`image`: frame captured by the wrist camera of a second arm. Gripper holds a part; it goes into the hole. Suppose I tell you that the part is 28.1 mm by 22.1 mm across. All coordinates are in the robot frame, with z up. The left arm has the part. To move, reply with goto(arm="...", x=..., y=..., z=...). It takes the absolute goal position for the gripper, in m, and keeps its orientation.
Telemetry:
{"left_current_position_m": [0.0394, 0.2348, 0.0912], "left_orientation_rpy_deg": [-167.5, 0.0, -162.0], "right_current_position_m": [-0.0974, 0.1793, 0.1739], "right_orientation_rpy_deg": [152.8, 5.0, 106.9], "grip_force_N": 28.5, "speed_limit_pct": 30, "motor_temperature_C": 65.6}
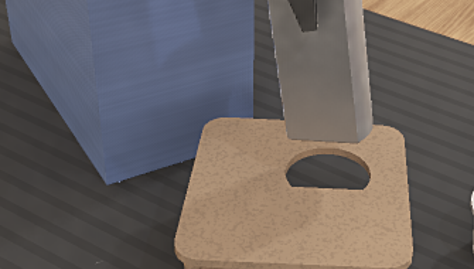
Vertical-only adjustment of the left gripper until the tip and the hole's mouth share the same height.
goto(arm="left", x=0.0394, y=0.2348, z=0.0741)

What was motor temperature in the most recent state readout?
65.6 C
